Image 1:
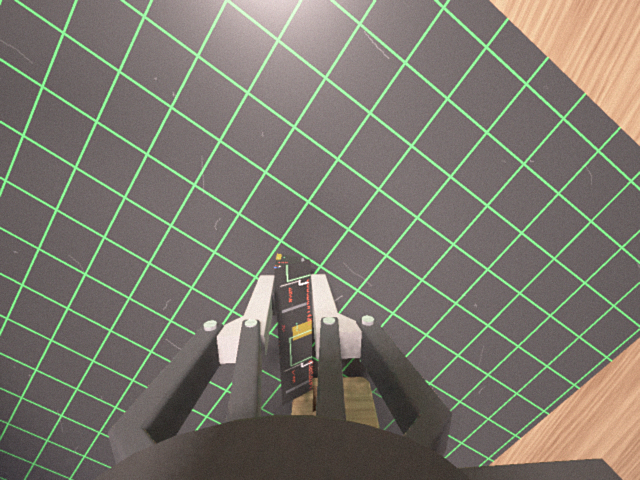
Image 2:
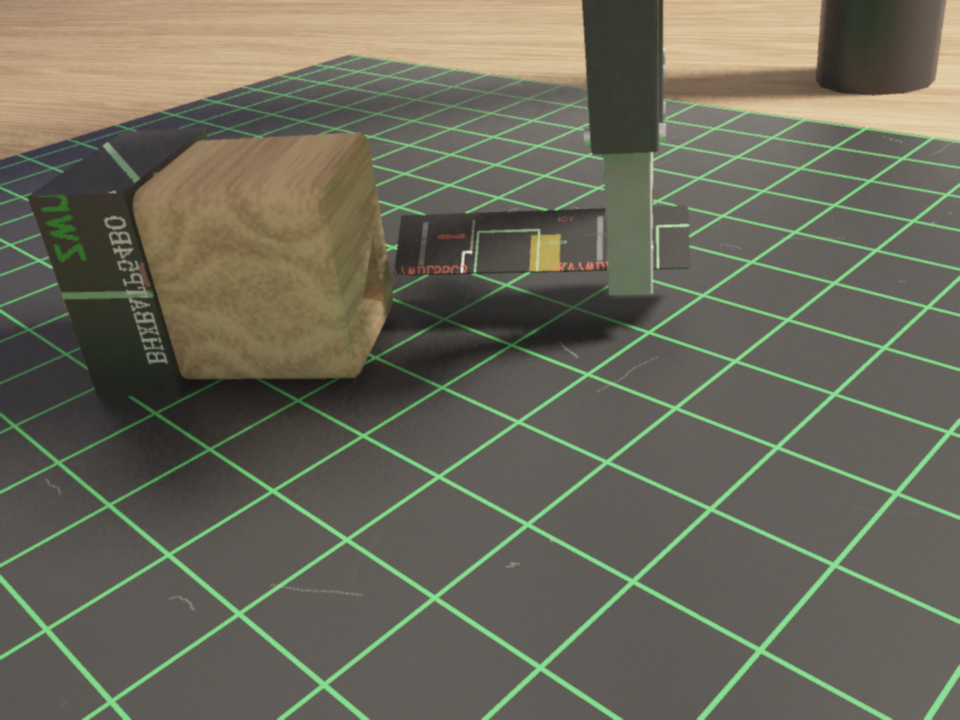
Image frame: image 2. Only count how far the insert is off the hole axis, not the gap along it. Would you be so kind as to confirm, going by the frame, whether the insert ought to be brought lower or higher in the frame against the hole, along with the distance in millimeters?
Lower, 6.7 mm

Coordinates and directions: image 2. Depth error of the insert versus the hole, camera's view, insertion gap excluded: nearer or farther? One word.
farther
